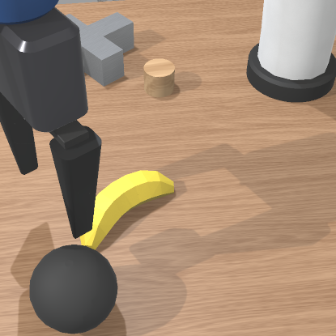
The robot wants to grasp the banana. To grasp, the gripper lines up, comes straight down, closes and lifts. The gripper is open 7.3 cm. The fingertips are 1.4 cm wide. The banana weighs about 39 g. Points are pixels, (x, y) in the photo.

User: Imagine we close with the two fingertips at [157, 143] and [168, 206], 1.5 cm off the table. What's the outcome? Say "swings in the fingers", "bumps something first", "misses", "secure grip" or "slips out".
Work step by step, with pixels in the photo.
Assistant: Way in: clear.
The fingers overlap it by 0.6 cm from their tips.
They meet a corner or a slope.
That's too steep for friction to hold.
Answer: slips out
